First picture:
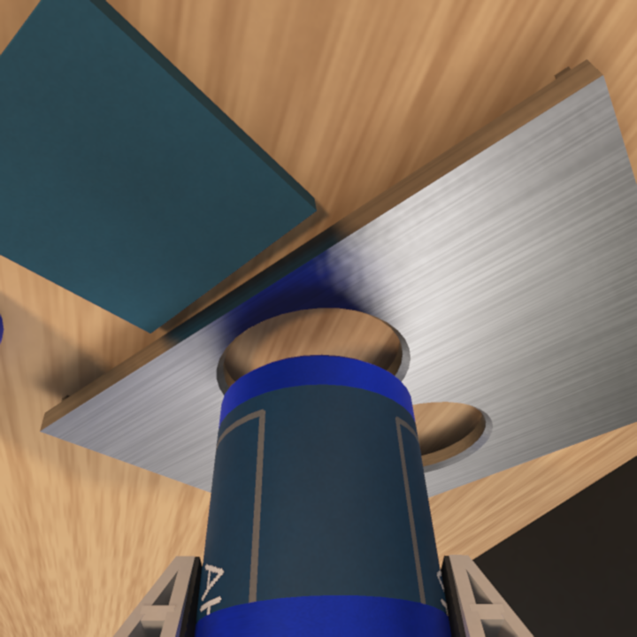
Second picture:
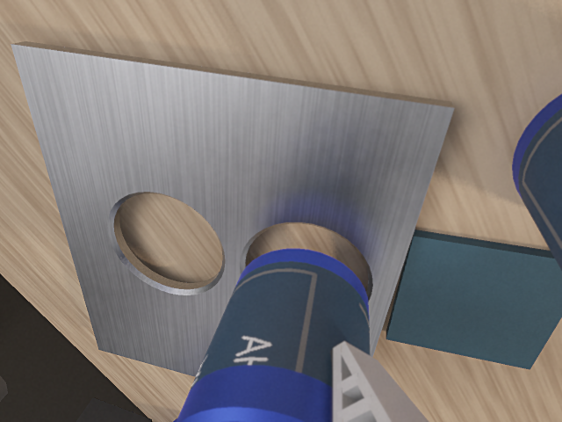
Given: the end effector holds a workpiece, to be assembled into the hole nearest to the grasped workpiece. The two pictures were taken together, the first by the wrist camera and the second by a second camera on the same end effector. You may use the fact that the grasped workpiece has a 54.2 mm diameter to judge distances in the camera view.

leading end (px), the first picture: (316, 407)
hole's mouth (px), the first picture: (314, 373)
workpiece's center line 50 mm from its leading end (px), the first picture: (321, 599)
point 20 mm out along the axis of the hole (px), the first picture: (322, 431)
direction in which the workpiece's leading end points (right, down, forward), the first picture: [-0.02, -0.75, 0.66]
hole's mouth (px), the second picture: (303, 279)
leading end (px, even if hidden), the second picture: (301, 300)
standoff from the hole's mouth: 13 mm
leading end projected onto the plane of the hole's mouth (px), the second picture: (306, 280)
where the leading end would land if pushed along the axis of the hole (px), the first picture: (312, 371)
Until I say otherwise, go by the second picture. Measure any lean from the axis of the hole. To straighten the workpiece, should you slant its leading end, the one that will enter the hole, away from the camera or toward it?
toward
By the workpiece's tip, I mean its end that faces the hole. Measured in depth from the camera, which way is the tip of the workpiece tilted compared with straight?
Away from the camera
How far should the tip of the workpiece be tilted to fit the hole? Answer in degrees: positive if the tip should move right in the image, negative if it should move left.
+3°
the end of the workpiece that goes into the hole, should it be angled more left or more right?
right
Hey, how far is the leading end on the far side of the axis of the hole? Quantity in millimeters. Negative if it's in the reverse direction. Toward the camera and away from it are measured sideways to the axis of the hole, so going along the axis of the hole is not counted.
0
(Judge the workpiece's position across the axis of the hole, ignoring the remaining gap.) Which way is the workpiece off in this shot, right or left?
It's off to the right.
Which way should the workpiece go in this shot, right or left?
It should go left.
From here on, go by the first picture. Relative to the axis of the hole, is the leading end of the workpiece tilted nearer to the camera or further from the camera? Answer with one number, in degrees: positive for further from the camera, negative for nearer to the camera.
1
